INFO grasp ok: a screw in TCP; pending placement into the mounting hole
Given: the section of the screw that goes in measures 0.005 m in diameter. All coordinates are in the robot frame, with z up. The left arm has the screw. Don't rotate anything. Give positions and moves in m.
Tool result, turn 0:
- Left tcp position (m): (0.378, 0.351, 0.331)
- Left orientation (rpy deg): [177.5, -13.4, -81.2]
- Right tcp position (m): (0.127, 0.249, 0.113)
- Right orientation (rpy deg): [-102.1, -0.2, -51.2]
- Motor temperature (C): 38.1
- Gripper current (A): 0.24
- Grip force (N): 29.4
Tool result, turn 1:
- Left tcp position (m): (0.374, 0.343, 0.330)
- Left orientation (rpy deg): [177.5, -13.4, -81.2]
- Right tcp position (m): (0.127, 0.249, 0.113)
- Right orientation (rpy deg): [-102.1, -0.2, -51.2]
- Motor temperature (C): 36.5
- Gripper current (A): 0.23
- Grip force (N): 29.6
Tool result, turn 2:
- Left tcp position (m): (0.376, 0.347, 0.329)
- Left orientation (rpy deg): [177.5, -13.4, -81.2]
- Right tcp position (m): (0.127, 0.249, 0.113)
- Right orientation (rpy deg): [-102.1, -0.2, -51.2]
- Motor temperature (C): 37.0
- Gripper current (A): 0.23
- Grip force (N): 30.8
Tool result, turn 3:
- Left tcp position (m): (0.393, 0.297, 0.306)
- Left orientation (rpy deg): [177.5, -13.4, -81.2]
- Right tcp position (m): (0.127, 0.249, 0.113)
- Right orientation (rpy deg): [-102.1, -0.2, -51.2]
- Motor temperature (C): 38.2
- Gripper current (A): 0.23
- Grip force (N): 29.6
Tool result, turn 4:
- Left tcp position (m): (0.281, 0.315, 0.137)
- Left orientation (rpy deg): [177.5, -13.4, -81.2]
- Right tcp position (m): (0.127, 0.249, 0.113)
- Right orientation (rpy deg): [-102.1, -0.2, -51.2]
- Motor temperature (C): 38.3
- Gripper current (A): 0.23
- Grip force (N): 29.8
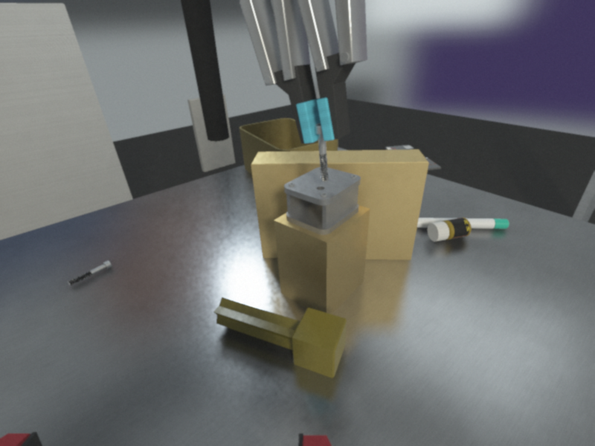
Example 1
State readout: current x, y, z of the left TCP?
(0.281, 0.315, 0.137)
